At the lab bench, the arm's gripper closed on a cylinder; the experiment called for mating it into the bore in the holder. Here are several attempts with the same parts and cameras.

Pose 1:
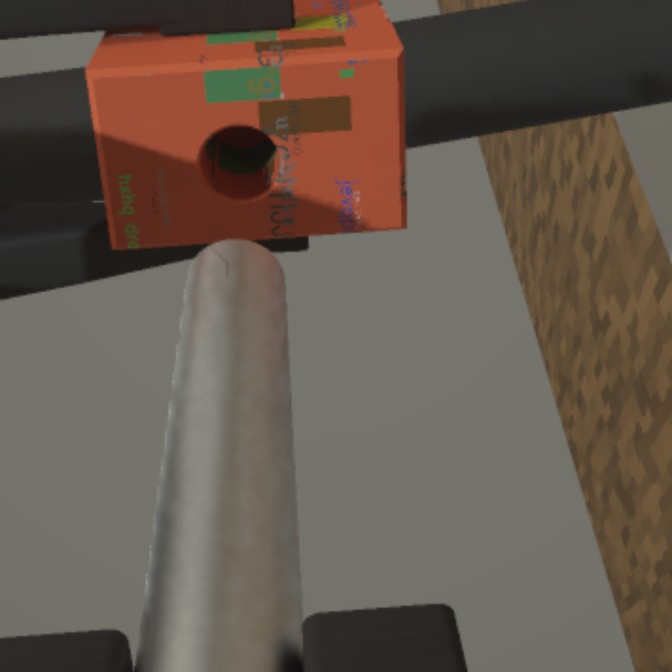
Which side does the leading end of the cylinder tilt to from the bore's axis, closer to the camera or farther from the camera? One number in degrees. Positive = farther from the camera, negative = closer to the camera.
0
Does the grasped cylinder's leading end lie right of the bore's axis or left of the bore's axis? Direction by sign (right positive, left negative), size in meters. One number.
0.000
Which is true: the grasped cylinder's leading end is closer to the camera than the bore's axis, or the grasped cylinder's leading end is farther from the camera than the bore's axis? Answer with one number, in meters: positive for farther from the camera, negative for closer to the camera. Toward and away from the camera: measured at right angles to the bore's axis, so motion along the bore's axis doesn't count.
0.000
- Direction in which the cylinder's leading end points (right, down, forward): [-0.04, -0.38, 0.92]
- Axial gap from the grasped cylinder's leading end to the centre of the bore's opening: 0.037 m

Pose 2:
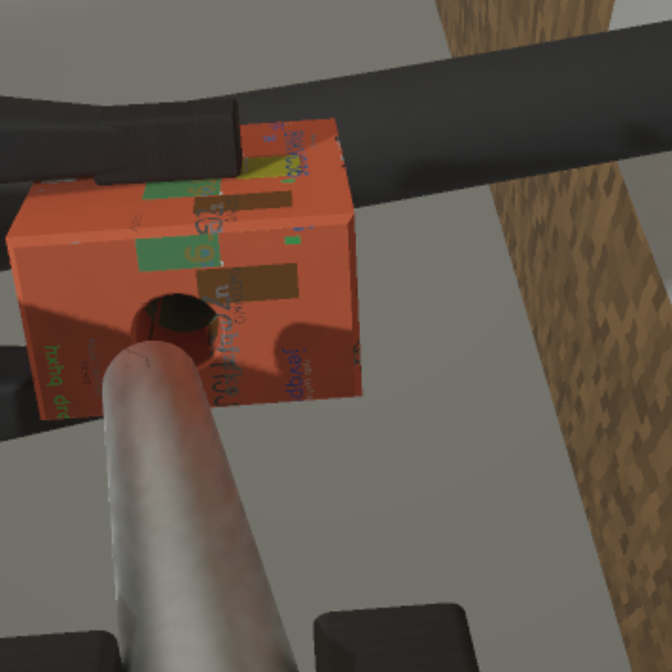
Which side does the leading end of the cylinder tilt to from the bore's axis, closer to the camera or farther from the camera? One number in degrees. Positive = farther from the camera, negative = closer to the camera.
15
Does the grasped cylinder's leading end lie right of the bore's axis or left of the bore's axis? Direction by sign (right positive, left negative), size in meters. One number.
-0.002
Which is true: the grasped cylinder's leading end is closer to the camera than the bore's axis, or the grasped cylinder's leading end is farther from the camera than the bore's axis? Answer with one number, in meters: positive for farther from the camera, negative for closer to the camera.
-0.004
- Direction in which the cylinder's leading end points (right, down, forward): [-0.22, -0.15, 0.96]
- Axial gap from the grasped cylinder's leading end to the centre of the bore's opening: 0.019 m

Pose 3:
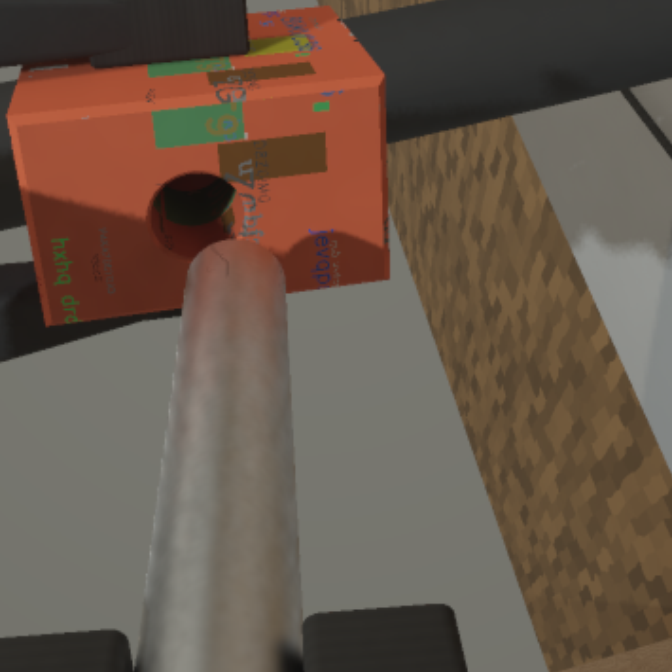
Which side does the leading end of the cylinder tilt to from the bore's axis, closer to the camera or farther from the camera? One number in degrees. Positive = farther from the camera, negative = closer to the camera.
1
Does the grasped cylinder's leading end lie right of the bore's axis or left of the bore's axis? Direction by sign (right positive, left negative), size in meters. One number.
0.003
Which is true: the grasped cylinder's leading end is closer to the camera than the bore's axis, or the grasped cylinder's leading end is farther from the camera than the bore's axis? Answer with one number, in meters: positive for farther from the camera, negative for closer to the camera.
0.003
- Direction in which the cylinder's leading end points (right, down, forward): [-0.04, -0.38, 0.92]
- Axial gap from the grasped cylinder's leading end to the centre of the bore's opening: 0.013 m

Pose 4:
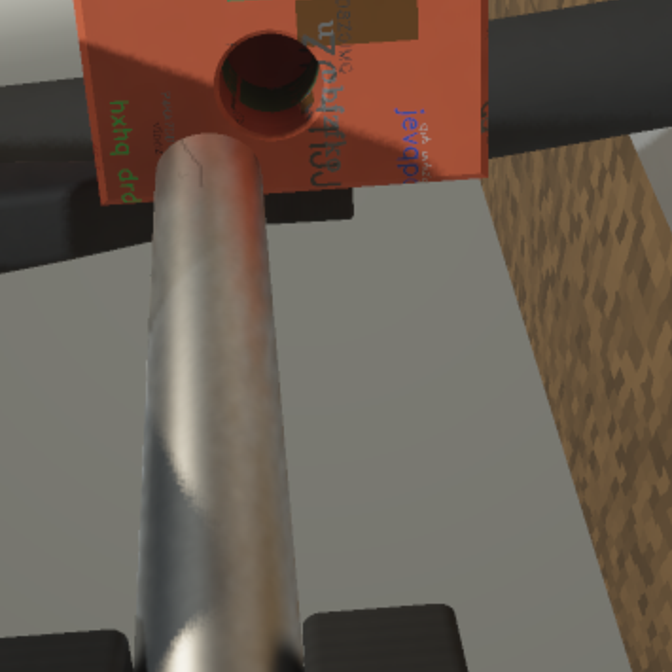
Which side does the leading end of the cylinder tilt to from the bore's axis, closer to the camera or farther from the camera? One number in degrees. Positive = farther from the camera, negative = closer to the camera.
-19
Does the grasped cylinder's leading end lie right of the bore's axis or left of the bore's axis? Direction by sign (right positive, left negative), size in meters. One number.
-0.006
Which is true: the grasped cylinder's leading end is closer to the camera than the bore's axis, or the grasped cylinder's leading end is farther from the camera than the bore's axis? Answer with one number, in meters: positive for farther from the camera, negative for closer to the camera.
0.009
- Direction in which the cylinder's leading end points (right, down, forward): [-0.09, -0.62, 0.78]
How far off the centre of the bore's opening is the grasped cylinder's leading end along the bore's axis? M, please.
Can't tell exactly from nearly end-on: about 0.000 to 0.013 m. A look from the side would help.

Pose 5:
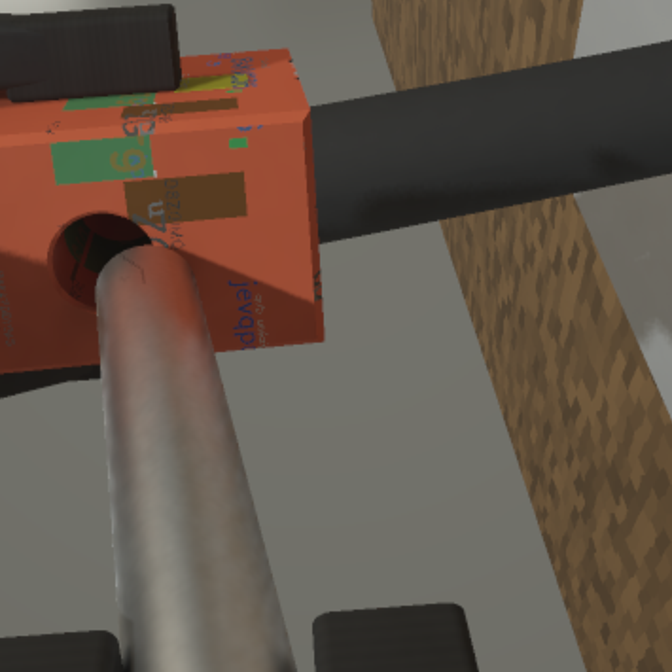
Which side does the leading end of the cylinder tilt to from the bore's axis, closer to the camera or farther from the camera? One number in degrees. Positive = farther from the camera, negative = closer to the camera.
-3
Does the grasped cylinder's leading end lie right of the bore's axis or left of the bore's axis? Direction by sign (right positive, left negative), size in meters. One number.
0.005
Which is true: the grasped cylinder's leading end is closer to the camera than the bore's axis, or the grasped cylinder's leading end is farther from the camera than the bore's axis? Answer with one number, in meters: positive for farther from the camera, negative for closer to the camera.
0.002
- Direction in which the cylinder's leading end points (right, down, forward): [-0.22, -0.37, 0.90]
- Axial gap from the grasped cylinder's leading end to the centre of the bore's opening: 0.001 m

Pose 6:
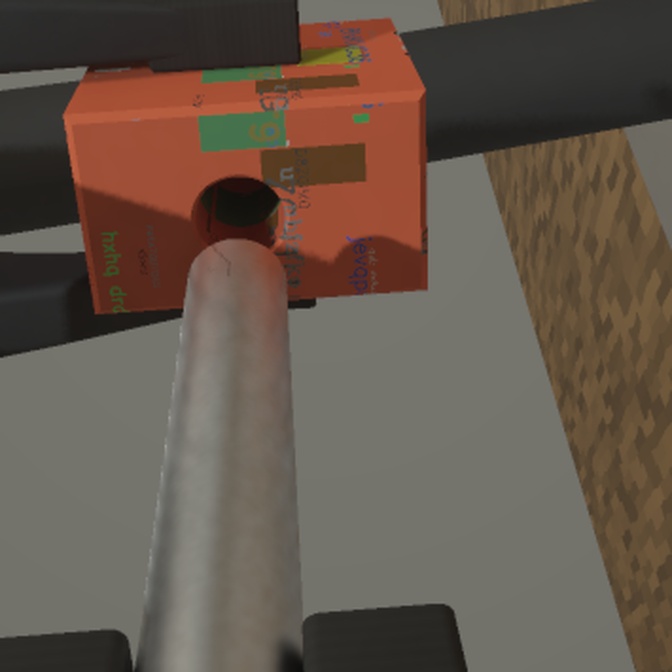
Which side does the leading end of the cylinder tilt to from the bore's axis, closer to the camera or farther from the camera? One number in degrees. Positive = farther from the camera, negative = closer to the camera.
0
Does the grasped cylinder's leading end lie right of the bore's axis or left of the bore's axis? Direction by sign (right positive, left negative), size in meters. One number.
0.000
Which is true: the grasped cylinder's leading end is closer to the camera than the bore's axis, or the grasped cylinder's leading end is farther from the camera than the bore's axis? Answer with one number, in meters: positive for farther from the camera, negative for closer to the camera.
0.000
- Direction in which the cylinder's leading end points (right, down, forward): [-0.04, -0.38, 0.92]
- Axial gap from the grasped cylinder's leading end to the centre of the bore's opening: 0.017 m

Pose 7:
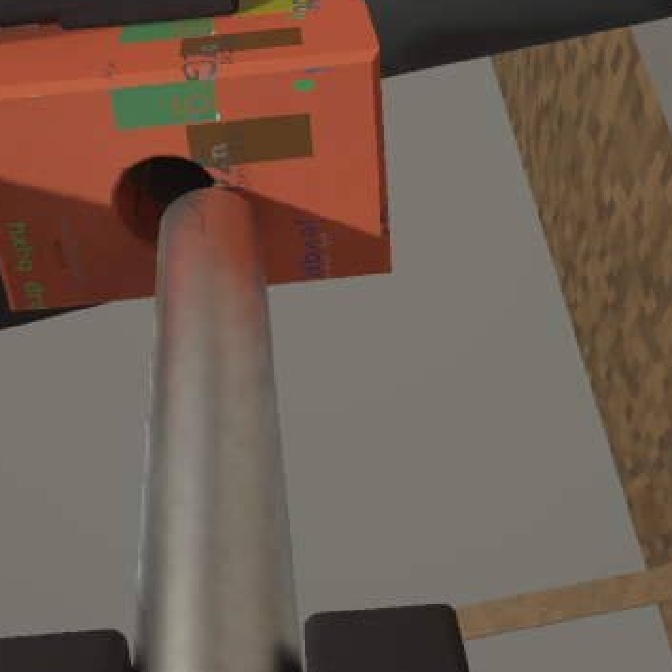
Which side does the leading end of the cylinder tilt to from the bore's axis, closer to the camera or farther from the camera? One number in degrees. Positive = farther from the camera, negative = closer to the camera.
-1
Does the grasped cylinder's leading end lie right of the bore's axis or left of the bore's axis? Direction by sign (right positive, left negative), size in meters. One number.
0.005
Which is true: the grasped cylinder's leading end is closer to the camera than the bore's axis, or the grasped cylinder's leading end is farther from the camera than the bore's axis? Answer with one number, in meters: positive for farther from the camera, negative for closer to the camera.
0.002
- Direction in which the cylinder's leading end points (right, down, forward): [-0.09, -0.50, 0.86]
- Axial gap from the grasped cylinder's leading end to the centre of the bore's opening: 0.002 m
